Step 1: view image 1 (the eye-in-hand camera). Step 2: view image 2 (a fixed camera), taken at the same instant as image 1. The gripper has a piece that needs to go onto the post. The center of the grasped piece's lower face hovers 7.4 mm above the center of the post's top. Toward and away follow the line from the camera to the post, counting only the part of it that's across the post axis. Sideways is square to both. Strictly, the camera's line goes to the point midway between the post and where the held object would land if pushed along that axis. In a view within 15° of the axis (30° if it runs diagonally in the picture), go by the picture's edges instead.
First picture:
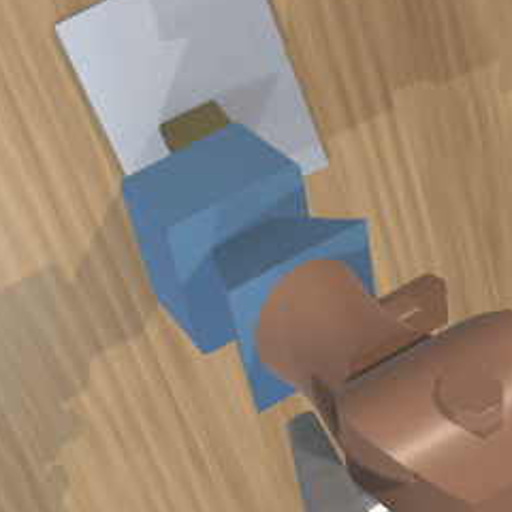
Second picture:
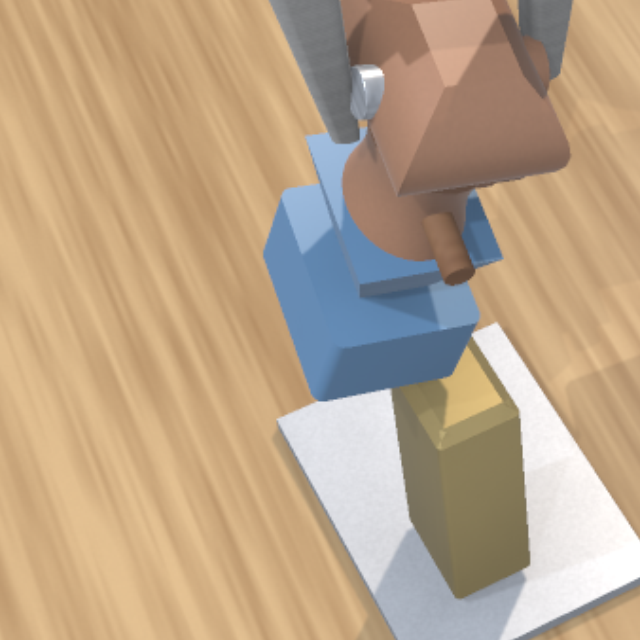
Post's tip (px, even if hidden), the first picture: (258,235)
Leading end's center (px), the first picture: (196,213)
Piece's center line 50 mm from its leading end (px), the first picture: (408,414)
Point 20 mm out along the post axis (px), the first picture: (295,291)
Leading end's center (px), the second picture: (357,312)
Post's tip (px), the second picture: (451,380)
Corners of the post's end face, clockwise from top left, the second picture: (393,357), (462,327), (511,403), (441,435)
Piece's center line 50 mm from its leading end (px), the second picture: (437,115)
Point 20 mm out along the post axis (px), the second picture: (442,298)
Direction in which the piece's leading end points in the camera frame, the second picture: [-0.29, 0.55, 0.78]
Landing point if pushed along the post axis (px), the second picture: (362,342)
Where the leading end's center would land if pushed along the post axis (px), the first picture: (186,196)

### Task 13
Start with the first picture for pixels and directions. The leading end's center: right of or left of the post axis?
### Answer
Left

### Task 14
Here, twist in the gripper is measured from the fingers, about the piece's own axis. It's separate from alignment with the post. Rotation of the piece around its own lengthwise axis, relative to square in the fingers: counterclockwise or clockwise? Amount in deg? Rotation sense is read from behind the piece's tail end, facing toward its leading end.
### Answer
Clockwise, 1°

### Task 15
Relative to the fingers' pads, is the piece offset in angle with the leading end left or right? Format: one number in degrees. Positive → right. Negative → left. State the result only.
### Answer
-15

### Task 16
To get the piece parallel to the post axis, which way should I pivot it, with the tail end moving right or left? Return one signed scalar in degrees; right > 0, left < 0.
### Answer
-12

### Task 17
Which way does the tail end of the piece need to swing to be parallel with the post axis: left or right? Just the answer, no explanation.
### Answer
Left

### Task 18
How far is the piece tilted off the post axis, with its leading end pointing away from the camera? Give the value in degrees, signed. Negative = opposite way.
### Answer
-14

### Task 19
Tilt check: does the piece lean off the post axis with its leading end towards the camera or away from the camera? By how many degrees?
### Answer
Towards, 14°

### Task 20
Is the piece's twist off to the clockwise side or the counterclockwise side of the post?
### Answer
clockwise

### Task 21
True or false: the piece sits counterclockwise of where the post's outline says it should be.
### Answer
False.

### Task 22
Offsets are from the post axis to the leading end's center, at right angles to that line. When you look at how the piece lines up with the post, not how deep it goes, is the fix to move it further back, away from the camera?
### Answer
Yes
